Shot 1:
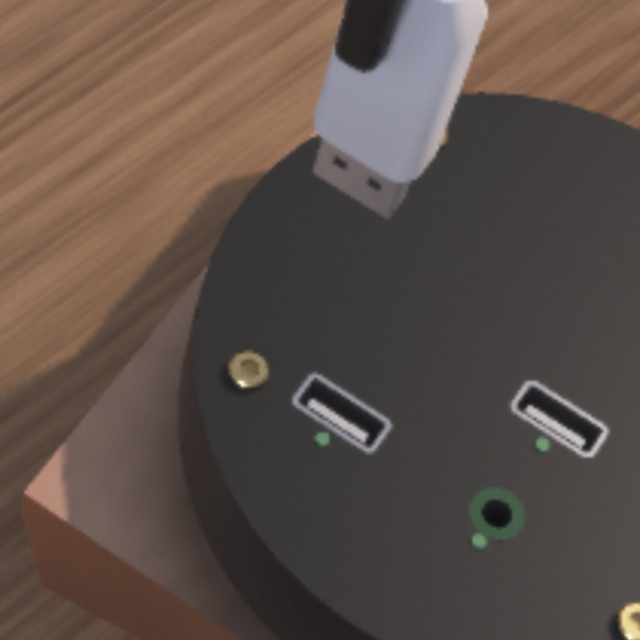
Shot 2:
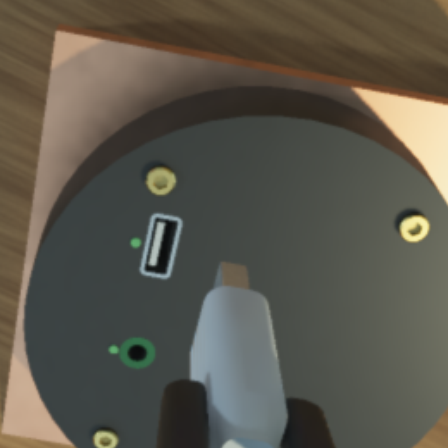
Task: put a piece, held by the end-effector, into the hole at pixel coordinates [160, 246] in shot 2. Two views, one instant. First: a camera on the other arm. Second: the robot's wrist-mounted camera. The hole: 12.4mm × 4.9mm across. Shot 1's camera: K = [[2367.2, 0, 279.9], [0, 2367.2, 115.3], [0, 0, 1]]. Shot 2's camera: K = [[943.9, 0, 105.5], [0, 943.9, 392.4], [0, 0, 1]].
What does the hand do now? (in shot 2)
Shift the piece 11.4 mm left and 8.3 mm to the far side. Then slide it straight in.
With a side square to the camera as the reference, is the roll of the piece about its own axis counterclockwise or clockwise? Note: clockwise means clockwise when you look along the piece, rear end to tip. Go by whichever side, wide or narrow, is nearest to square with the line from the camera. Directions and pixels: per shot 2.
clockwise
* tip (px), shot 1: (358, 185)
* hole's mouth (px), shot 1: (341, 412)
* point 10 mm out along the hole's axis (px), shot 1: (354, 380)
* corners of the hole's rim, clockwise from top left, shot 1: (314, 377), (387, 424), (369, 449), (296, 401)
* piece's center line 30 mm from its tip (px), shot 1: (401, 54)
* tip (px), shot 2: (225, 295)
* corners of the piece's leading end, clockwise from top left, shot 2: (220, 260), (247, 265), (229, 328), (203, 324)
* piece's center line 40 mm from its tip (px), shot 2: (238, 437)
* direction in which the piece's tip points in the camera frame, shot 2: [0.06, -0.55, 0.83]
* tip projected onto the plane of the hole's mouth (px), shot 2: (215, 205)
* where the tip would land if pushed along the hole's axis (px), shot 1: (310, 328)
